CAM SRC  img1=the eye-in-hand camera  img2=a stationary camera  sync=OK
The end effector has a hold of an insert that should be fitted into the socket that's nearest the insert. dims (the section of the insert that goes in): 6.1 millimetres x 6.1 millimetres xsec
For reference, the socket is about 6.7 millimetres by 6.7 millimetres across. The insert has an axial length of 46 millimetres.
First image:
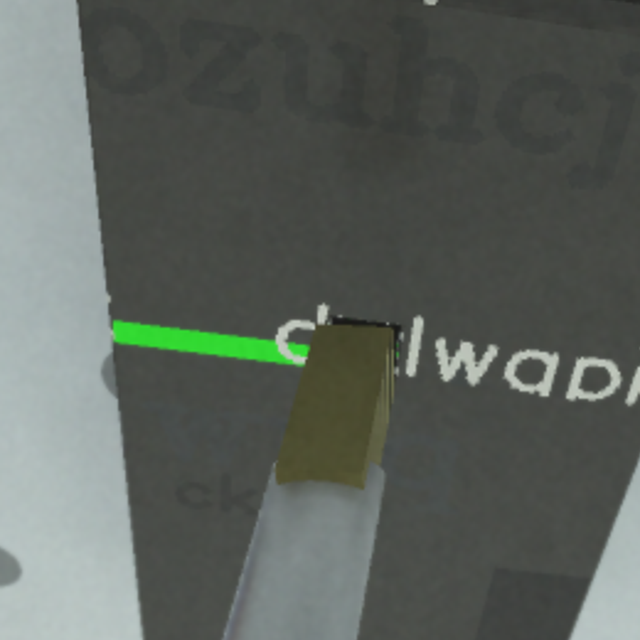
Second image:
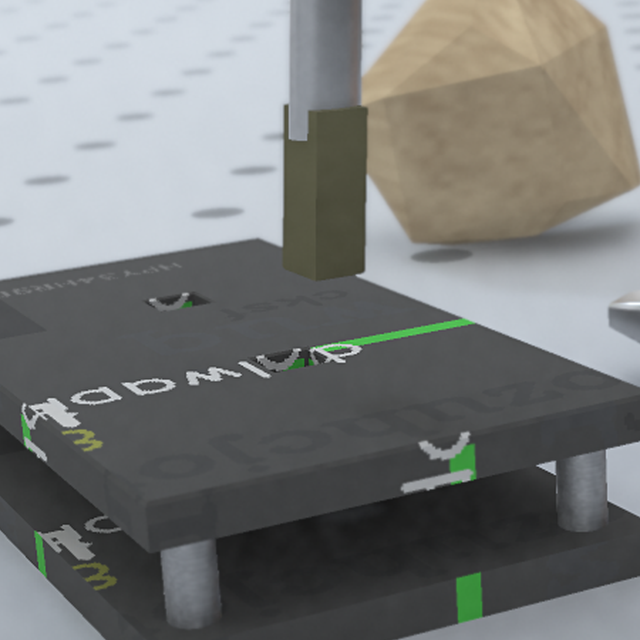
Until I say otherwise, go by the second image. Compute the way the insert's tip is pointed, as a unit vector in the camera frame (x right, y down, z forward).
[-0.01, 0.96, 0.30]
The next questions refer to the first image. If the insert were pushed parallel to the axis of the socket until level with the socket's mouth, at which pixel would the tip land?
(368, 269)
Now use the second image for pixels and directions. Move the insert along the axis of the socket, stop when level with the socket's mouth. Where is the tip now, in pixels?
(331, 378)
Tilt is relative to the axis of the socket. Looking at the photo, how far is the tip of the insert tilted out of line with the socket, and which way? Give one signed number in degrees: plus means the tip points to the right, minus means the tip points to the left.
-4°
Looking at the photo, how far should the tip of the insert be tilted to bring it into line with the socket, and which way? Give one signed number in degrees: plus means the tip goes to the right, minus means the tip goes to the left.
4°
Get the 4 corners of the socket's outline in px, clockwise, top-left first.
(250, 358), (306, 347), (333, 360), (275, 371)
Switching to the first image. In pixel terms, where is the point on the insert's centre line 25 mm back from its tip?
(301, 591)
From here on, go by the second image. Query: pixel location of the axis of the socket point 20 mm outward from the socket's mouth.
(277, 175)
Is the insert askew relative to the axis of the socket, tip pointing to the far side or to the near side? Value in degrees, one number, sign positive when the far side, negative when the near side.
1
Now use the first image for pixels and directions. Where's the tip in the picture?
(356, 354)
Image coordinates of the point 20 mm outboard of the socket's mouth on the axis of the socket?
(341, 511)
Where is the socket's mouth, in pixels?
(362, 349)
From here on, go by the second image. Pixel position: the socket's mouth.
(291, 359)
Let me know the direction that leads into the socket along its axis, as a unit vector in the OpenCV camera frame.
[0.07, 0.96, 0.27]
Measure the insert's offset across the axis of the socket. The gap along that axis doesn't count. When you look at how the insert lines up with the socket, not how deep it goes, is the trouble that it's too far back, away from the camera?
No
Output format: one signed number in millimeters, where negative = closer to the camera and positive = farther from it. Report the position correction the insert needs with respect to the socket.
8
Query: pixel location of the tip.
(323, 271)
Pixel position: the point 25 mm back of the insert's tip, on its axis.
(326, 22)
